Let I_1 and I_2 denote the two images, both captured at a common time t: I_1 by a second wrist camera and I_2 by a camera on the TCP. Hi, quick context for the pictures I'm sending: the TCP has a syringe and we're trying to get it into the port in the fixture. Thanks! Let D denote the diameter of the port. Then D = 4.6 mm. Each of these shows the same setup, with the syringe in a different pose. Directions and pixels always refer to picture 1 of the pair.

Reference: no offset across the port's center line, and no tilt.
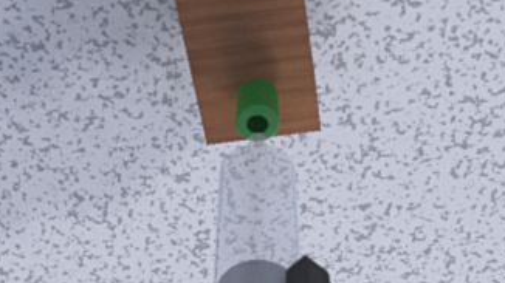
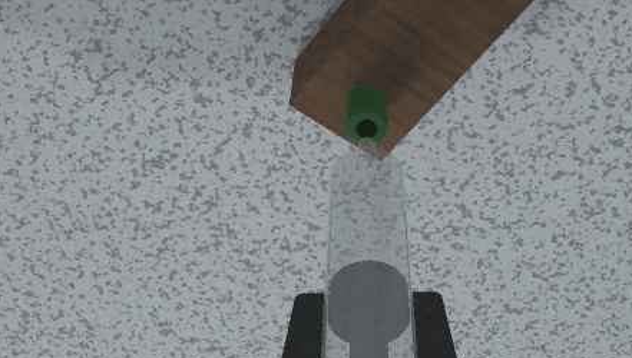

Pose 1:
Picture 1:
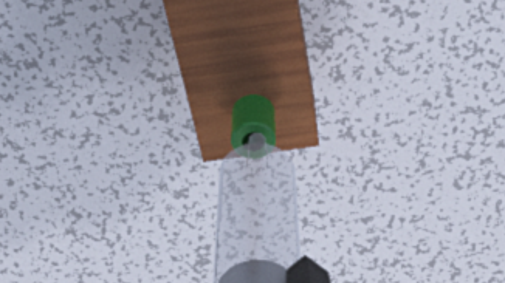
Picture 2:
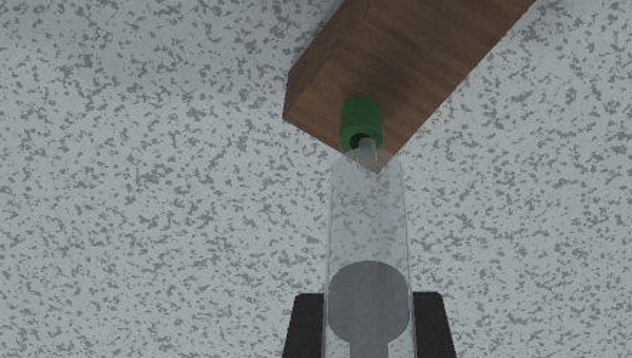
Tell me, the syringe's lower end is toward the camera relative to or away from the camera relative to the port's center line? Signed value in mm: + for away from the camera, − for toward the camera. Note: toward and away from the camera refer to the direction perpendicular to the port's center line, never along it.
-0.9

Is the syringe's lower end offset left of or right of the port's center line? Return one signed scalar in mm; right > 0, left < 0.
0.8

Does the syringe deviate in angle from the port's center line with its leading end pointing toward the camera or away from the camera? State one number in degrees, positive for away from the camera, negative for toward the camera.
0.0
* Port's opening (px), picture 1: [253, 141]
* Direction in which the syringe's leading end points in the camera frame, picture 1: [-0.02, -0.53, 0.85]
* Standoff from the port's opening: 0.6 mm

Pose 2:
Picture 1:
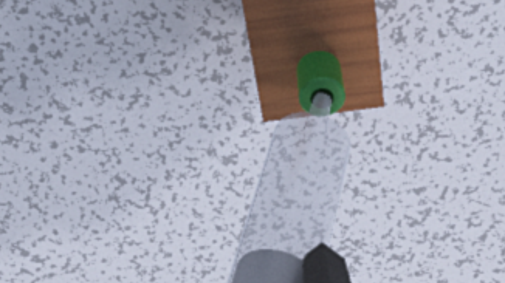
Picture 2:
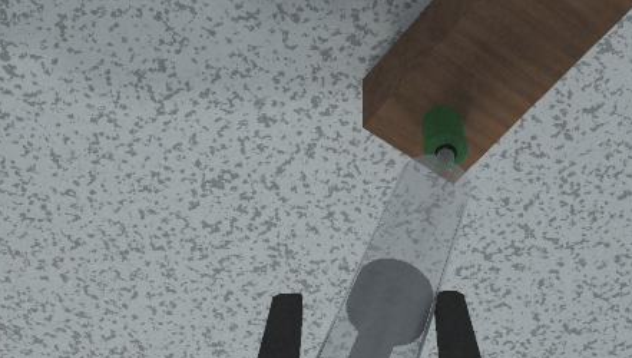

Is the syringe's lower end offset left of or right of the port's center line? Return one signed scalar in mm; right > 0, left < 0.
0.1

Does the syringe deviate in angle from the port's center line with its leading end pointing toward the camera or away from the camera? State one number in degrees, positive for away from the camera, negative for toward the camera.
-8.4
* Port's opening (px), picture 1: [322, 98]
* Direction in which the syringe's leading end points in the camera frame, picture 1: [0.21, -0.65, 0.73]
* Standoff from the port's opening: 0.6 mm

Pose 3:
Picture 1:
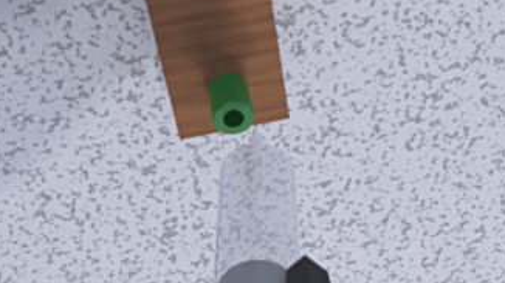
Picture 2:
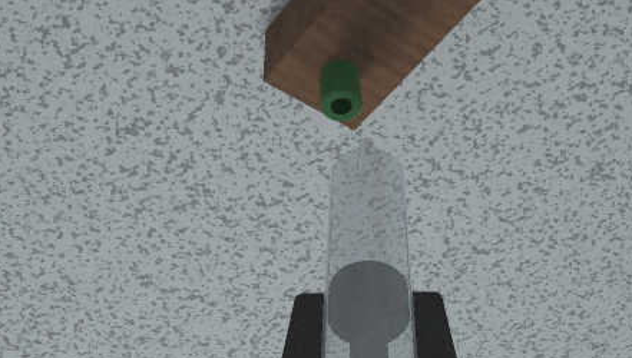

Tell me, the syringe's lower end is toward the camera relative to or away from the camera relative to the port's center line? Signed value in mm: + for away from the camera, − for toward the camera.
-2.5

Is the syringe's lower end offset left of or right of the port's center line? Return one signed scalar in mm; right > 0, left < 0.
4.0

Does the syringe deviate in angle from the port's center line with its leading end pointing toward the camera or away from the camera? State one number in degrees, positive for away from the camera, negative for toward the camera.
3.6
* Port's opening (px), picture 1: [233, 118]
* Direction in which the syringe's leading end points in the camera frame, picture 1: [-0.02, -0.53, 0.85]
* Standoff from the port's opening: 11.9 mm

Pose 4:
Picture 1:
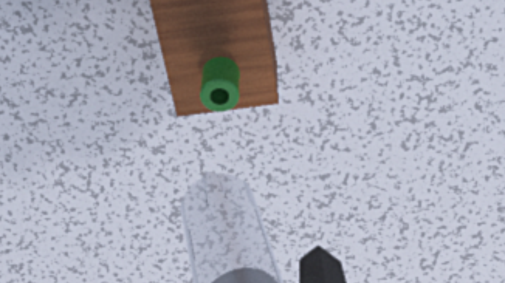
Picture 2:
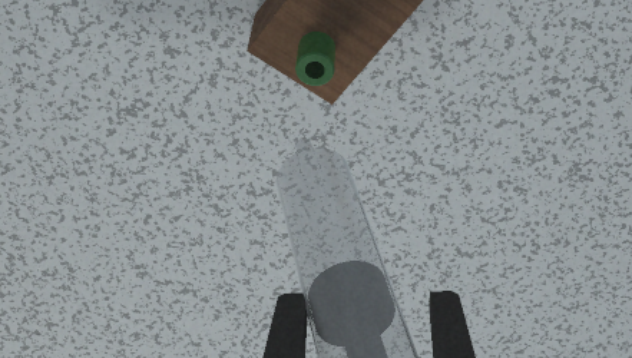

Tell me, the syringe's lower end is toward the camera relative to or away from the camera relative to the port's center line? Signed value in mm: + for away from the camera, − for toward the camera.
0.8

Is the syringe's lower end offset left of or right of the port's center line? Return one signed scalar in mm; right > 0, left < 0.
-0.7

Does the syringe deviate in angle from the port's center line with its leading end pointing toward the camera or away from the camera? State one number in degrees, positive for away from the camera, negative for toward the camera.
9.5
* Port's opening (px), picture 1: [219, 96]
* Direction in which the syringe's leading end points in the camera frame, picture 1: [-0.19, -0.38, 0.90]
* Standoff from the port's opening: 30.1 mm

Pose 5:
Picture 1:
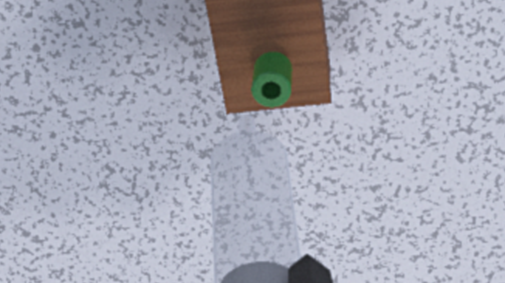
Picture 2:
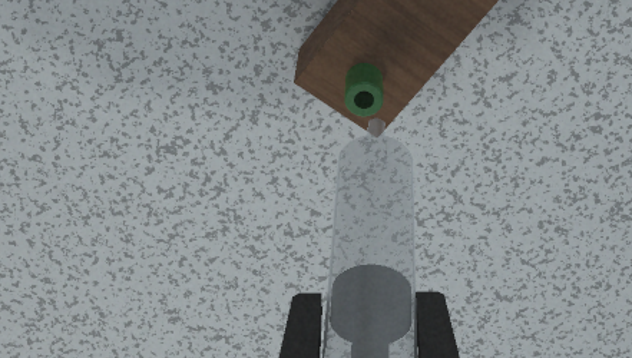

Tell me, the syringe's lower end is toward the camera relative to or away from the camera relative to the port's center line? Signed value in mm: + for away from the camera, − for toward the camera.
-6.7

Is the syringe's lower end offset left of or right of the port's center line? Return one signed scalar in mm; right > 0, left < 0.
-4.5

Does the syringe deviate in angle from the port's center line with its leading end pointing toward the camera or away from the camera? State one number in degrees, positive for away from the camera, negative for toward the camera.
-8.6
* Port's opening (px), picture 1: [271, 90]
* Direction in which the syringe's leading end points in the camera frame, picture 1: [-0.08, -0.61, 0.79]
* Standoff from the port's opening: 25.8 mm
